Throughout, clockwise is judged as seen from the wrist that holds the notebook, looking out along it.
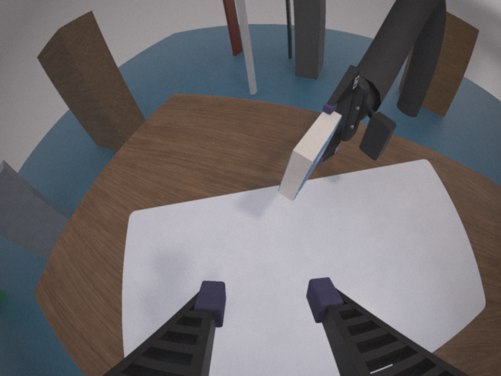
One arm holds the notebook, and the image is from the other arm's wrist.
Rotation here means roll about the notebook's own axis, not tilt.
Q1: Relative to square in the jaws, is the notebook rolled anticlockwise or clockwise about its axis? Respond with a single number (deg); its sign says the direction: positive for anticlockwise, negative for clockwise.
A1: +9
